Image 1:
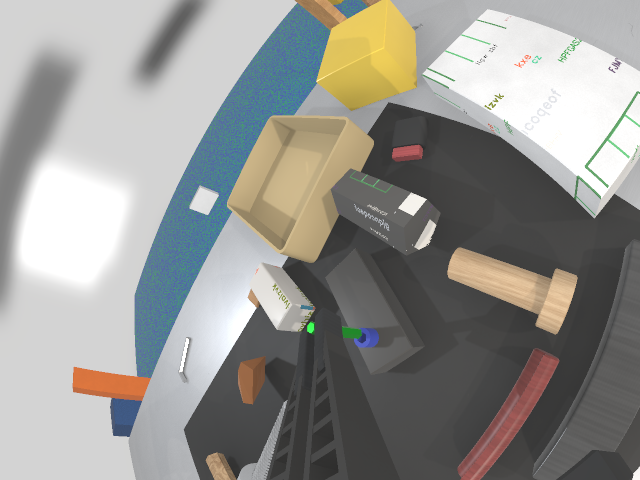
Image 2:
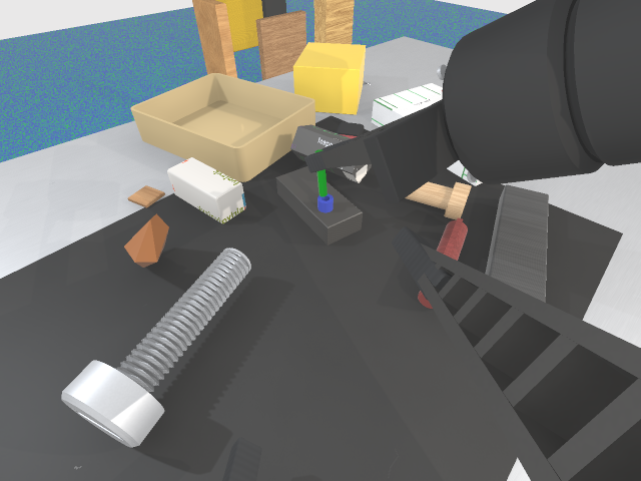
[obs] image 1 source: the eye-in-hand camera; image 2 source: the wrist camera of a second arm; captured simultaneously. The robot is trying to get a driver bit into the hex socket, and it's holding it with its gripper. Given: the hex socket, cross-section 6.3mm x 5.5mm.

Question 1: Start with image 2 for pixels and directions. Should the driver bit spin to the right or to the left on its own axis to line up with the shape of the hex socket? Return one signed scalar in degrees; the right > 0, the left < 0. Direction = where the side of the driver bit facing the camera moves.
-11

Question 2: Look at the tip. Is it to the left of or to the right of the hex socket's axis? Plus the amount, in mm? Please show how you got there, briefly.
Tip at (323, 195), hex socket at (325, 198)
Gap along the axis ≈ 1.2 mm
Pushed straight in, it lands at (323, 196)
Its miss has a component of 2.4 px to the left
Scale that way ≈ 1.46 px/mm
Offset = 2.4 / 1.46 = 1.6 mm
Answer: 1.6 mm left

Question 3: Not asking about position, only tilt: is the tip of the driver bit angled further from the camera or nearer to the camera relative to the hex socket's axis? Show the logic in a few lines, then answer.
Tip at (323, 195)
30 mm back along its center line: (319, 155)
If it were straight, that would be at (323, 156)
The difference has a component of 1.1 px further from the camera
At about 0.84 px/mm, that's 1.1 / 0.84 = 1.3 mm
Its tail end leans asin(1.3 / 30) = 2° that way, so its tip points nearer to the camera
Answer: nearer

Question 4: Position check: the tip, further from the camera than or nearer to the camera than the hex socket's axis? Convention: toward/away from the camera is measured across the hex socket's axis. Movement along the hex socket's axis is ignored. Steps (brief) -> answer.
Image 2: tip at (323, 195), hex socket at (325, 198)
Image 1: tip at (358, 333), hex socket at (361, 337)
Let g be the gap along the axis, d the offset away from image 2's camera, and s the offset to the right in image 2
s ≈ -1.6 mm
In image 2 it looks 2.3 mm out along the axis: 0.8 g + 0.61 d = 2.3
In image 1 it looks -2.2 mm across the axis (down is positive): -1.0 d + 0.04 s = -2.2
Solving: g = 1.2 mm, d = 2.1 mm
Answer: further

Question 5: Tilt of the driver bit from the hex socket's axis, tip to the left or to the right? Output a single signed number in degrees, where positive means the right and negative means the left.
4

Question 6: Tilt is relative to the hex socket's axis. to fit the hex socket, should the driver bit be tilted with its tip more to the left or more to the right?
left
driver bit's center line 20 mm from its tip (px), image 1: (330, 330)
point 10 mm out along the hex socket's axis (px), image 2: (325, 186)
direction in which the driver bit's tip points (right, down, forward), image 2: [0.08, 0.75, 0.66]
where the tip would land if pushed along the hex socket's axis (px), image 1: (359, 333)

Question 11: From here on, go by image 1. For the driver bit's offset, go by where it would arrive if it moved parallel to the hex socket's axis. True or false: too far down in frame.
False

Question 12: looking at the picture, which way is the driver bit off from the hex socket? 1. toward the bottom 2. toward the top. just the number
2
